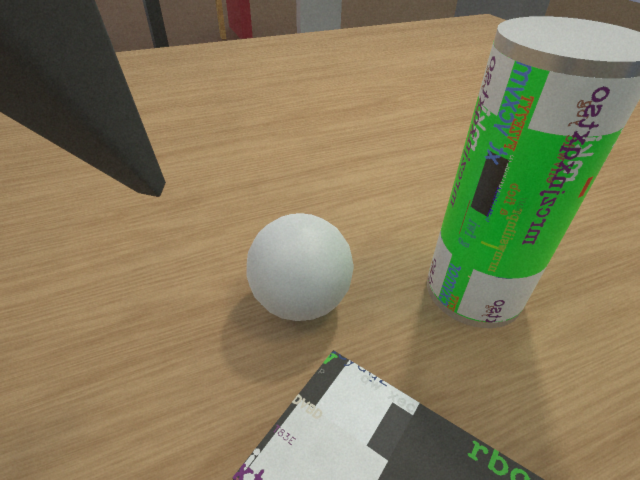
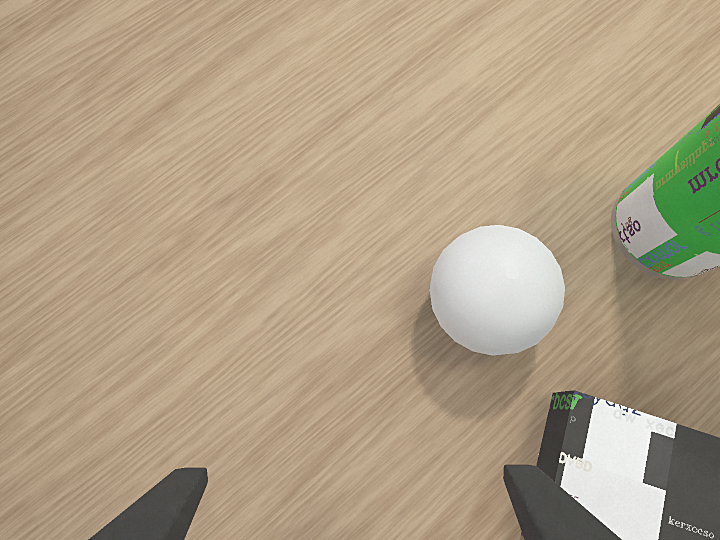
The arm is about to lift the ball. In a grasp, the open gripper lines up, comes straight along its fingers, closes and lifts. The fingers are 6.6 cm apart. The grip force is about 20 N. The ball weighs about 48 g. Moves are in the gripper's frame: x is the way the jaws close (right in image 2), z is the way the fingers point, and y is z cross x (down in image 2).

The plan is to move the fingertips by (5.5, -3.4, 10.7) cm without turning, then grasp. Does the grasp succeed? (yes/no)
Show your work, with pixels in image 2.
Open fingertips: (413, 236) and (574, 233)
Their height above the table: 3.5 cm
Way in: clear.
The fingers overlap it by 2.0 cm from their tips.
They meet a corner or a slope.
That's too steep for friction to hold.
Answer: no

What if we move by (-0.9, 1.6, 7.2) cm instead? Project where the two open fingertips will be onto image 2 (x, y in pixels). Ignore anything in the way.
(247, 389) and (425, 387)
